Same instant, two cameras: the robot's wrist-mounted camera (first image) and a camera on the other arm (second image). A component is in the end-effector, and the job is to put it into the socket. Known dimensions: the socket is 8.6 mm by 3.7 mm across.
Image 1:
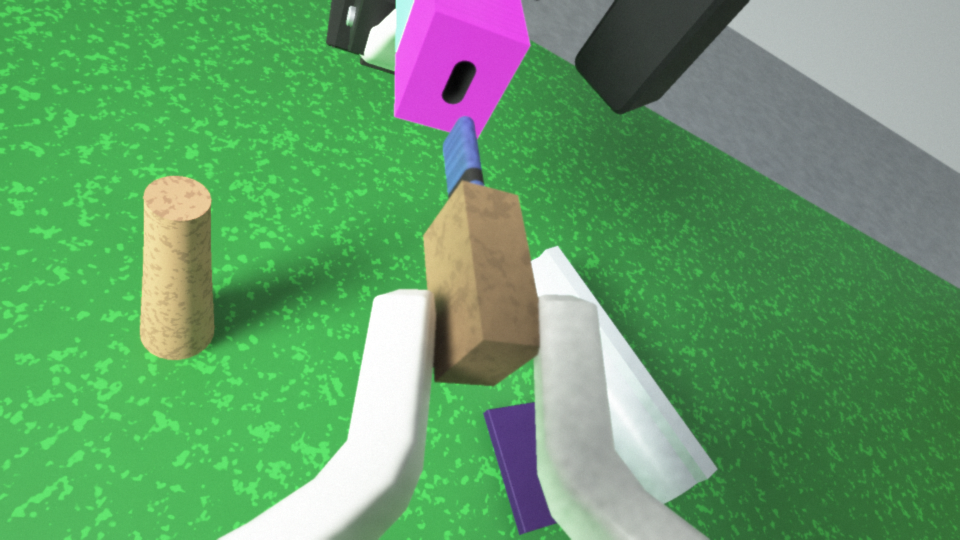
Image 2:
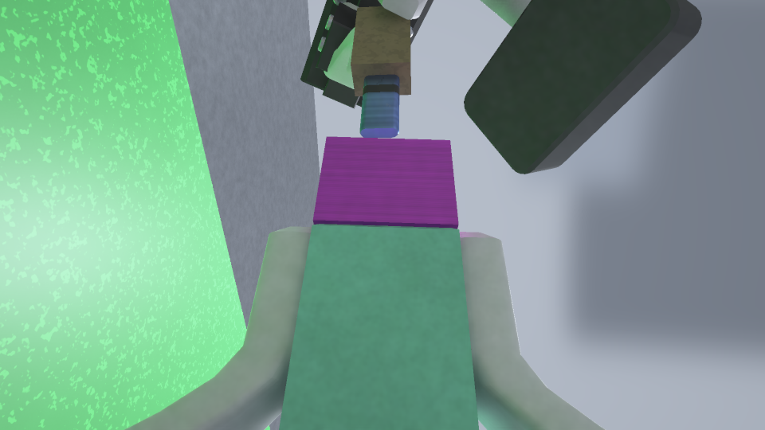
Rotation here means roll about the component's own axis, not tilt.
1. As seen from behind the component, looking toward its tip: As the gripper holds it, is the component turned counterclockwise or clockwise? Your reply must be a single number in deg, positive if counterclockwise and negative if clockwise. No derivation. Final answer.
-28
